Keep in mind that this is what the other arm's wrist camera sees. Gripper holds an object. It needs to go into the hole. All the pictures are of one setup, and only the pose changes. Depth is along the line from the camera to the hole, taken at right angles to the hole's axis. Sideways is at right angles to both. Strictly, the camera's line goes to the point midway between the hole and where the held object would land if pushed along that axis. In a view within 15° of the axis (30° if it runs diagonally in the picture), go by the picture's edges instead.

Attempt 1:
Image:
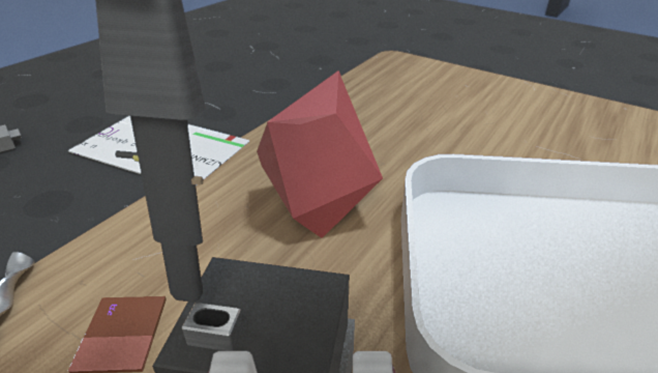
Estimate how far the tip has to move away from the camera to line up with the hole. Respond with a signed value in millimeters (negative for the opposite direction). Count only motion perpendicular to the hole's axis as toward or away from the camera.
-7
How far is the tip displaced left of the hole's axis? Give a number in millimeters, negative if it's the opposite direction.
4
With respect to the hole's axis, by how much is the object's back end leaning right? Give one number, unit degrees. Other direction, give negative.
5
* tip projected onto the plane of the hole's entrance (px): (188, 300)

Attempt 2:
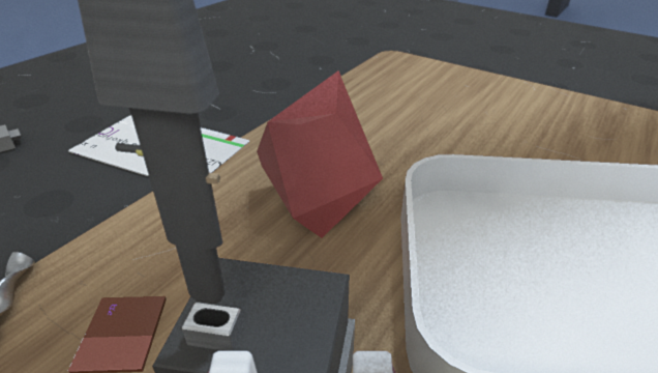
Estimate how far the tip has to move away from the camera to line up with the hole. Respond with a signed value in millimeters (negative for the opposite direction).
3
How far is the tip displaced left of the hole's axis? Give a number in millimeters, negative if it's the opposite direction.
0
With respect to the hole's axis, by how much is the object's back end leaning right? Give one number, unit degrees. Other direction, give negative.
0
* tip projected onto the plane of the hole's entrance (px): (215, 326)

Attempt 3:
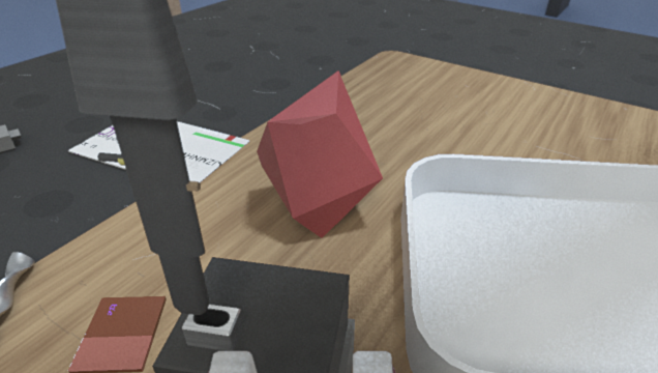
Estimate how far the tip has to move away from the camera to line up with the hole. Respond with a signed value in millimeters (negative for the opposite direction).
3
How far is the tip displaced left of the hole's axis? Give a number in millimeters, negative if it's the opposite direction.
3
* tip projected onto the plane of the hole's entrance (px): (199, 332)

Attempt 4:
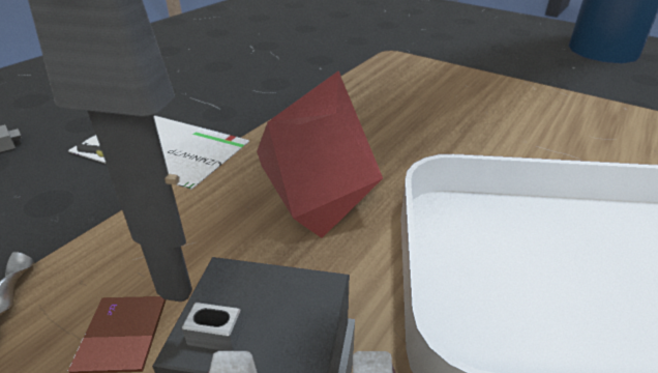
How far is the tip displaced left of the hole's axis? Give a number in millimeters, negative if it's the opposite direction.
6
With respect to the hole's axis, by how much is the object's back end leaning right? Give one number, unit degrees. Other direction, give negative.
0
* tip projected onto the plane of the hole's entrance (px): (183, 320)
